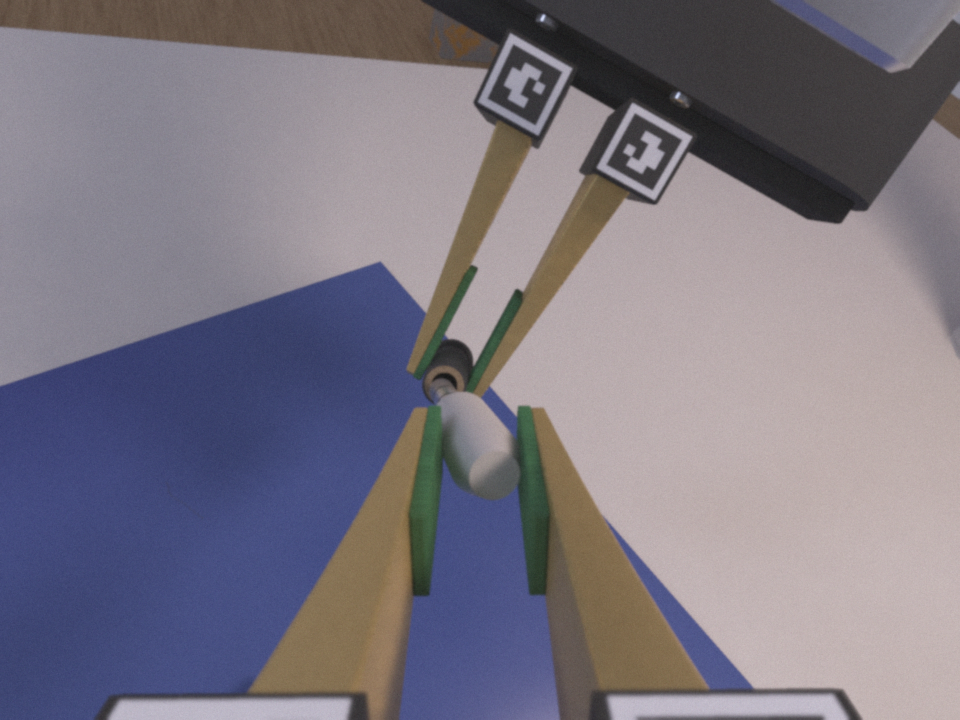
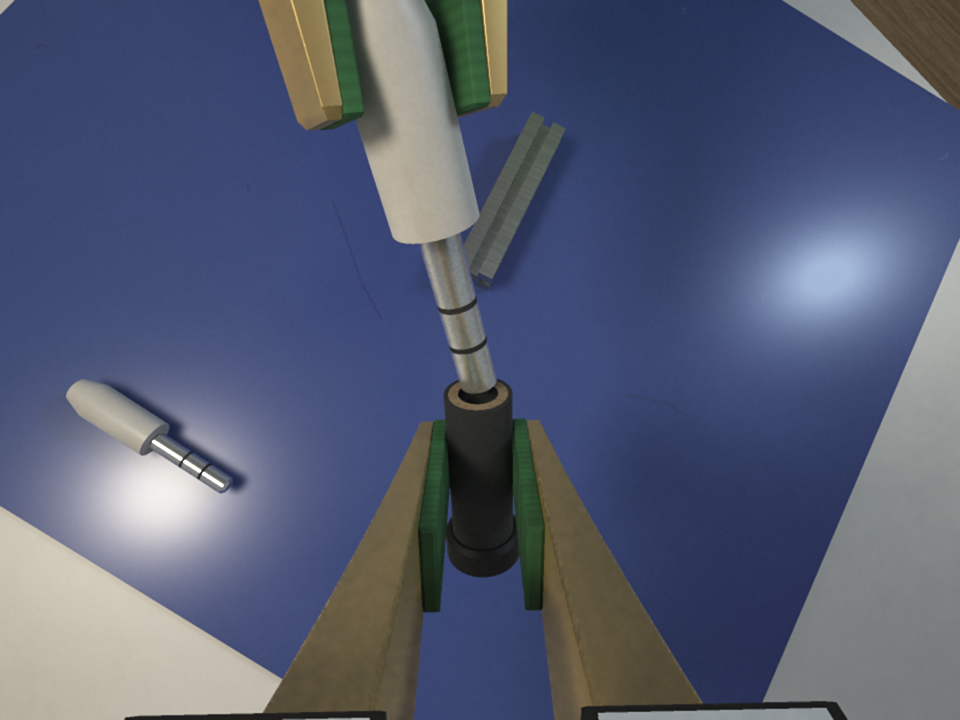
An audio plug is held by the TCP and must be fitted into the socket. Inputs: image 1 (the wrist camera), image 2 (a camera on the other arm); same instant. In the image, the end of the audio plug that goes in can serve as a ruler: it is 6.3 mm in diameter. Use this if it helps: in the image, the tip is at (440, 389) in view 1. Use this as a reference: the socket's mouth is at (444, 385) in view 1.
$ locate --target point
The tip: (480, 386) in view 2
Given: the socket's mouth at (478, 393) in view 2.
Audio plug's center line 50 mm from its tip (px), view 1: (479, 452)
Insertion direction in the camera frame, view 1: [-0.02, -0.17, 0.99]
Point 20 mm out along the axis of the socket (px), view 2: (473, 284)
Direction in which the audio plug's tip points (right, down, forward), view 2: [0.21, 0.81, 0.55]
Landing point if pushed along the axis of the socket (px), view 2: (480, 389)
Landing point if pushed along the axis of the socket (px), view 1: (440, 389)
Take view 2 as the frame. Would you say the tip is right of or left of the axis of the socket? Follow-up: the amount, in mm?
Right, 0.4 mm
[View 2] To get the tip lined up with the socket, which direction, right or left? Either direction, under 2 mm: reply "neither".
neither
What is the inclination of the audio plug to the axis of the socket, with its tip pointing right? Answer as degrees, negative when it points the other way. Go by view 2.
11
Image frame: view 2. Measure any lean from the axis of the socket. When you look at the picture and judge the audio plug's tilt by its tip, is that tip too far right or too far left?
The tip is too far right.
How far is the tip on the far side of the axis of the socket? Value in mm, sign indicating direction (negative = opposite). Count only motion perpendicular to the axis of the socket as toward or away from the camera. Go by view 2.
1.4
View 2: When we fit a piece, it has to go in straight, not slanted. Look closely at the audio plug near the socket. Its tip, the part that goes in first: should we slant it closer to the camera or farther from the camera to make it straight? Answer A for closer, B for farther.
A
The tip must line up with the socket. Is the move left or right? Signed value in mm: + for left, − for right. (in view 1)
-1.0
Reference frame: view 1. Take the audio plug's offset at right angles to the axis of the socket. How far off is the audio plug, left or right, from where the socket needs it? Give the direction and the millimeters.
1.0 mm left
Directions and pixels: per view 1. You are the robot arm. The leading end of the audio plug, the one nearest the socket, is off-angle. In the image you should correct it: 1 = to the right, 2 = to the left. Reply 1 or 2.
1
